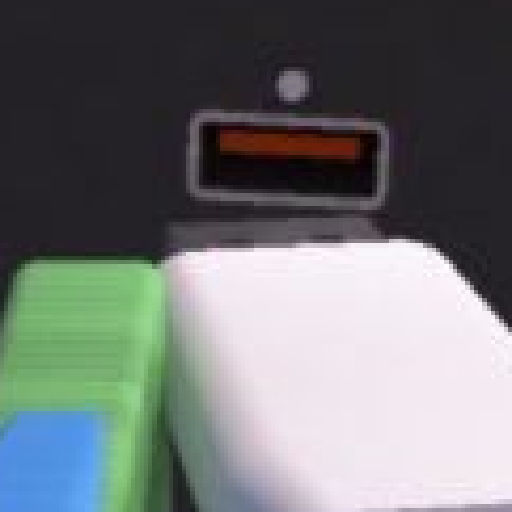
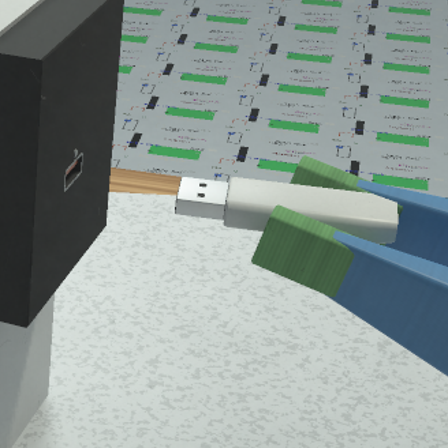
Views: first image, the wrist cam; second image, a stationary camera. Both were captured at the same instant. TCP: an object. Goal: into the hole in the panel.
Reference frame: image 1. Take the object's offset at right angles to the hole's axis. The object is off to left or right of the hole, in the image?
Left
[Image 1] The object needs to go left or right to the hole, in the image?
Right
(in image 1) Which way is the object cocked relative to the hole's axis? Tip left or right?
Left
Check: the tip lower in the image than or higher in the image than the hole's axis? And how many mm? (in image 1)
0 mm
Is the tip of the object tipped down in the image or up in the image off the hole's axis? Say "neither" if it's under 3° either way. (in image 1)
neither
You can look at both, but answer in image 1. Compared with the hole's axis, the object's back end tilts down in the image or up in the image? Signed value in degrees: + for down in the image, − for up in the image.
+1
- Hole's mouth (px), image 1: [288, 160]
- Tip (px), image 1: [266, 257]
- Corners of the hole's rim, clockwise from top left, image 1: [199, 119], [381, 130], [376, 200], [195, 190]
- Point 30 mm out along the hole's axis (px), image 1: [279, 259]
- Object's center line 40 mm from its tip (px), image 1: [399, 477]
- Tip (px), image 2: [177, 195]
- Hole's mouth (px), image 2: [73, 171]
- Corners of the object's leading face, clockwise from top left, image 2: [181, 176], [179, 191], [174, 214], [175, 198]
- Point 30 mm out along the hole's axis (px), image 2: [187, 193]
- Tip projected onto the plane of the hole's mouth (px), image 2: [72, 174]
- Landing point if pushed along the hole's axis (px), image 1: [275, 166]
